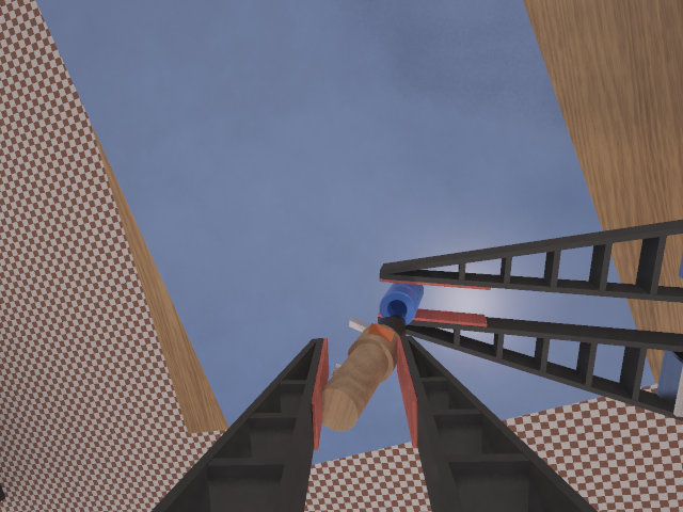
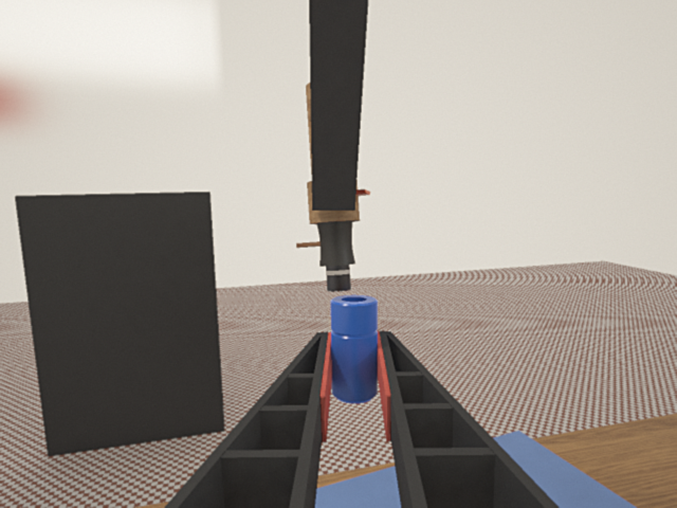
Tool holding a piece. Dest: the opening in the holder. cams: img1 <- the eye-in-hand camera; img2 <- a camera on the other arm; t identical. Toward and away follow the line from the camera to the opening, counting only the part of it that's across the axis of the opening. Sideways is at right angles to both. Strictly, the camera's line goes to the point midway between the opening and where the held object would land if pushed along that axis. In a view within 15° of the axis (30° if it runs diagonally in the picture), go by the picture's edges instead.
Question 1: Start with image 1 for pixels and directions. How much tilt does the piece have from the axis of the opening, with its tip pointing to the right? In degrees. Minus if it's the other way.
4
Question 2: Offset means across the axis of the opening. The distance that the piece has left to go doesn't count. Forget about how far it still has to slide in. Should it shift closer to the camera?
Yes
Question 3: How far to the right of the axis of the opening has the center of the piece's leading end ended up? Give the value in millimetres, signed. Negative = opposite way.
2
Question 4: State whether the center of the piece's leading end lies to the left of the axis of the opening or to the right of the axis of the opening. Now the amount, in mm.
Right, 2 mm
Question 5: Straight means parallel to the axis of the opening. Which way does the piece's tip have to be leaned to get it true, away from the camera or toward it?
Away
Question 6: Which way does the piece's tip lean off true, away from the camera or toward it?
Toward
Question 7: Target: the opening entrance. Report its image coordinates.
(397, 309)
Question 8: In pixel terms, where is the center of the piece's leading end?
(396, 323)
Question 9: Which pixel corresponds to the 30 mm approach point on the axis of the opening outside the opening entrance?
(377, 346)
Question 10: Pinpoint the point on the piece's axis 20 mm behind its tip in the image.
(376, 351)
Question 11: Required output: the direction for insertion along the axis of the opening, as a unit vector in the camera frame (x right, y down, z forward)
[0.27, -0.19, 0.94]
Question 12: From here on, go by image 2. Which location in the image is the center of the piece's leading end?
(339, 290)
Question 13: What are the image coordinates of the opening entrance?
(354, 299)
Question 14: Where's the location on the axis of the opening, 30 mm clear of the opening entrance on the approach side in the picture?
(353, 172)
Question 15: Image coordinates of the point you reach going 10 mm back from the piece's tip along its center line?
(336, 248)
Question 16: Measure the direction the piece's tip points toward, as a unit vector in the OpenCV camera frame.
[0.07, 1.00, 0.01]
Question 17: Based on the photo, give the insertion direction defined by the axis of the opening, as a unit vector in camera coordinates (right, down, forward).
[0.01, 0.99, 0.11]
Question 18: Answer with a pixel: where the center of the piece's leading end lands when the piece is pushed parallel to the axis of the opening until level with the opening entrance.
(339, 299)
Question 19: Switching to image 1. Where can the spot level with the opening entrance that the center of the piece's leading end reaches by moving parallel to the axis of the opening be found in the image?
(397, 320)
